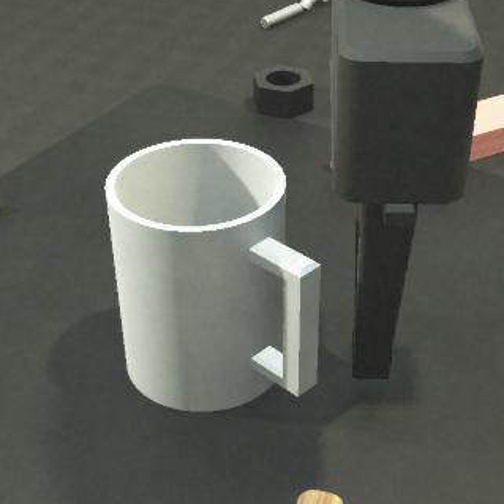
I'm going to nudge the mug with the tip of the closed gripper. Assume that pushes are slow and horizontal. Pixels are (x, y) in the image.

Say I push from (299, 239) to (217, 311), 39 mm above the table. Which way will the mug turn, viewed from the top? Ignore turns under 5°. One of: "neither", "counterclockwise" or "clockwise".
clockwise
